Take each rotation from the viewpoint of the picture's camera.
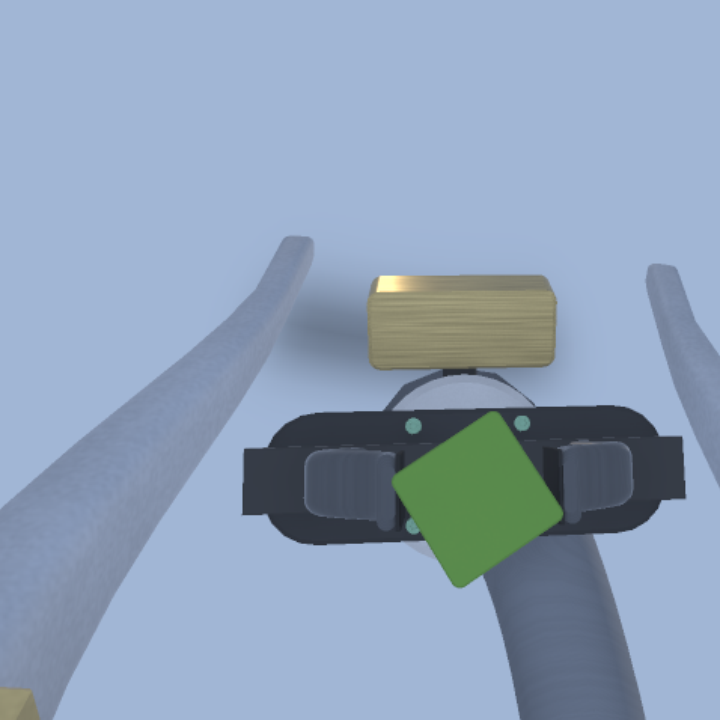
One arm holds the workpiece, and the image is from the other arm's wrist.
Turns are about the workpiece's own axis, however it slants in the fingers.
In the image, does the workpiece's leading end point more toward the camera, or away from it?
Toward
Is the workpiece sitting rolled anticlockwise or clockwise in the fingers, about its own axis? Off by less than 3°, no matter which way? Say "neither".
Anticlockwise
